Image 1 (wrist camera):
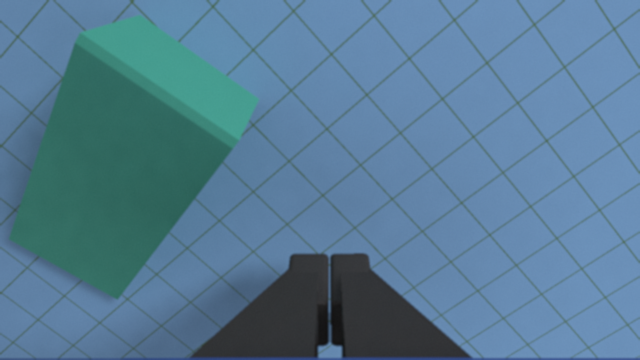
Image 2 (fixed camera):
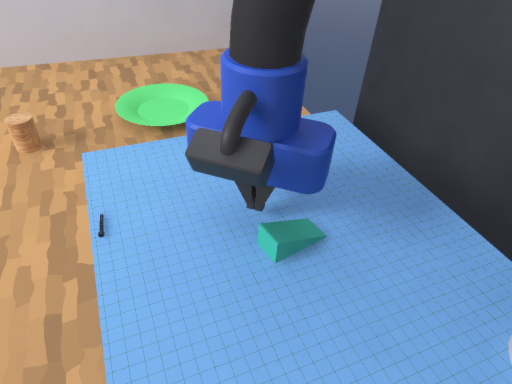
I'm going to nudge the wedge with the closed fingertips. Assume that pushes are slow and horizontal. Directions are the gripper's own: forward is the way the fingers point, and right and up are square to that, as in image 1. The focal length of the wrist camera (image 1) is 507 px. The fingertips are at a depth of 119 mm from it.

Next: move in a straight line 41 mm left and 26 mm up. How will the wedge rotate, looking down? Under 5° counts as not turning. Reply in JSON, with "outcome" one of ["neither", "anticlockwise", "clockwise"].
{"outcome": "neither"}
